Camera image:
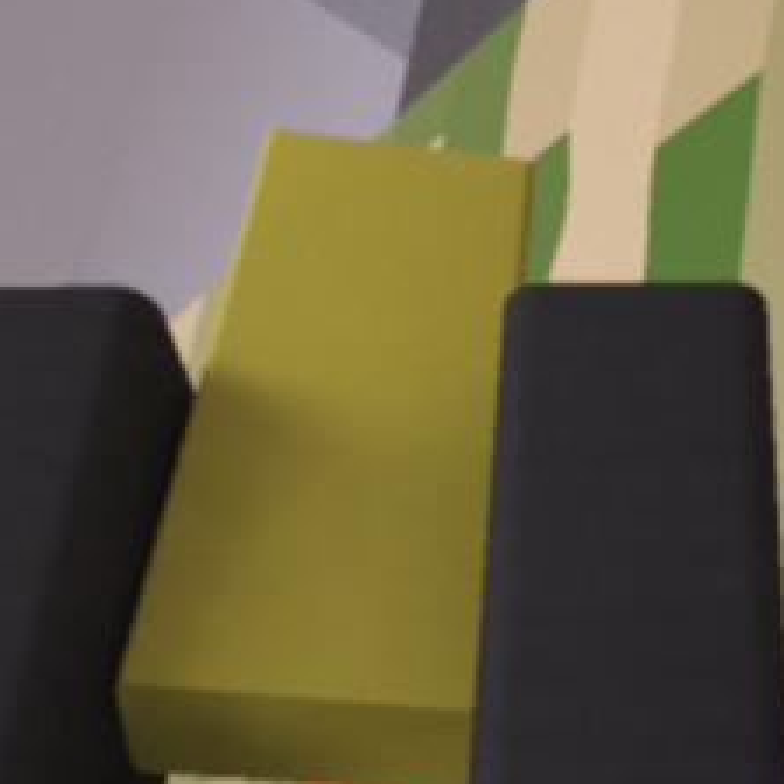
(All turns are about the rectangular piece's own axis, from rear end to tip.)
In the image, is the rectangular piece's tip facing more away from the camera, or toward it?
away

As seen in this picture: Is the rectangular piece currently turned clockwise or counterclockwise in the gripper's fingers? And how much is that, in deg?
9° clockwise
